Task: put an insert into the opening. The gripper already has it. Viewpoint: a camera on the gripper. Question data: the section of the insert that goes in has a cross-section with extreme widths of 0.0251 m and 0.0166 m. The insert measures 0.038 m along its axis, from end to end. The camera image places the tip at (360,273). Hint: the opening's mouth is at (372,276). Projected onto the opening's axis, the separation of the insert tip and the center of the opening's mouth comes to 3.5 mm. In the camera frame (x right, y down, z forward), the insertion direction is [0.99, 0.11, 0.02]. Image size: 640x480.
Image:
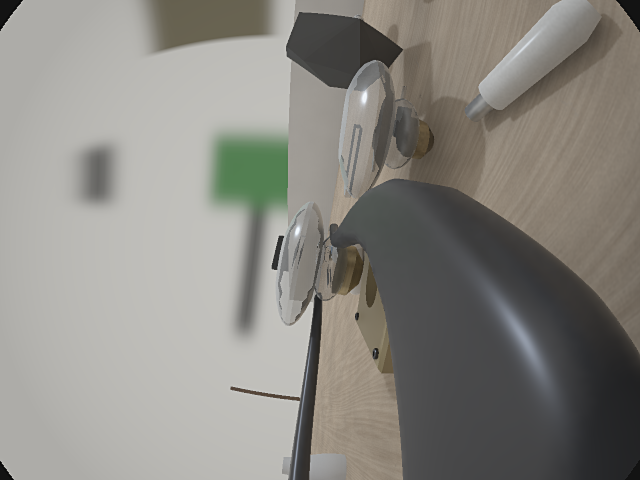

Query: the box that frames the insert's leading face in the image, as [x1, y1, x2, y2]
[356, 261, 363, 284]
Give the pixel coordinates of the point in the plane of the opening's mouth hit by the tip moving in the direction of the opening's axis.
(367,273)
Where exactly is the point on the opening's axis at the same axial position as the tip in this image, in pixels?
(365,275)
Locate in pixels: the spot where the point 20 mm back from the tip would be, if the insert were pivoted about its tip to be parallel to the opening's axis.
(319,269)
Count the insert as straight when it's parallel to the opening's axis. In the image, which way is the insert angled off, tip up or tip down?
Tip down
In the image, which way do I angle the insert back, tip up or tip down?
Tip up
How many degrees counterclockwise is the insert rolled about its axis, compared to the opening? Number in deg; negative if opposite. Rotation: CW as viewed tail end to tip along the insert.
-13
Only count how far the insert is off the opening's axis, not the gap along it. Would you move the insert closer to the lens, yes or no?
Yes
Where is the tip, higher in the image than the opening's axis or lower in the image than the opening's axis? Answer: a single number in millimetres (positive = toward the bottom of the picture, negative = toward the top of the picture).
-1.0
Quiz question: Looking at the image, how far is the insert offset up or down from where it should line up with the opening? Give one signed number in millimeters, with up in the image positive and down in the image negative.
+1.0 mm
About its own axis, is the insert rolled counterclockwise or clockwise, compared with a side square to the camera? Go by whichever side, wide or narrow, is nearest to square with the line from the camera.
Clockwise
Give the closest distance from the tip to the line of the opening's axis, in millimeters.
11.4
